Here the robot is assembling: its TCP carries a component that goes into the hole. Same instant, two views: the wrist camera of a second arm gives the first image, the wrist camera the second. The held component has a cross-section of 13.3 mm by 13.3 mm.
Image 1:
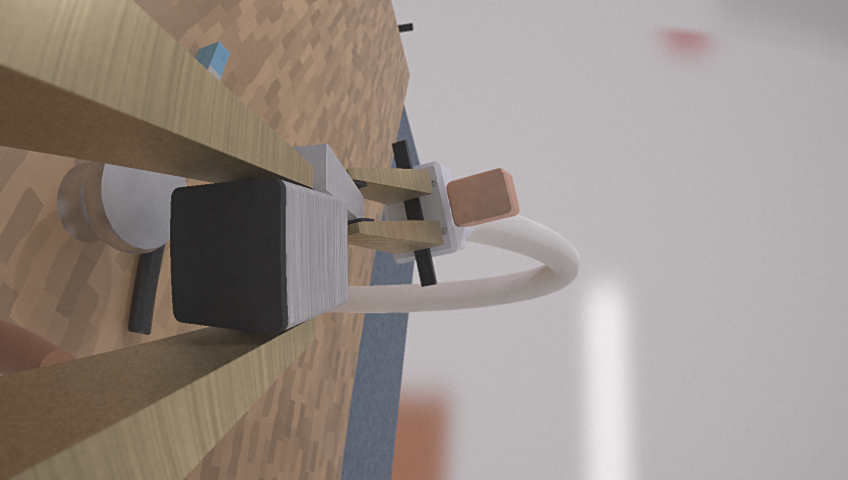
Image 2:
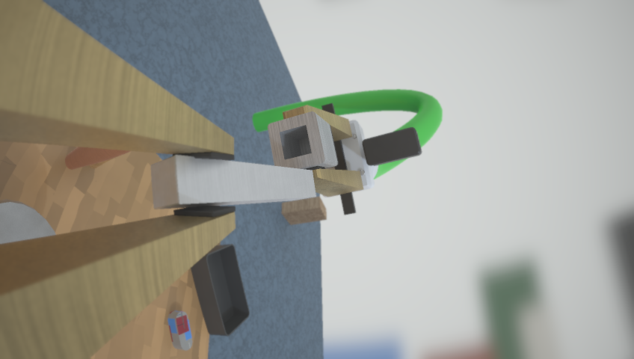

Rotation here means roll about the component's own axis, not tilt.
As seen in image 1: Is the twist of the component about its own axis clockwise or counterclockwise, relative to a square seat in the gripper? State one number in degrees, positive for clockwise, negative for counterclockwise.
+10

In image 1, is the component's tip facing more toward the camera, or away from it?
toward

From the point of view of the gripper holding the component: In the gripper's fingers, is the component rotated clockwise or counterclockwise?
counterclockwise

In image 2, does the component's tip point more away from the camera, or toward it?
away
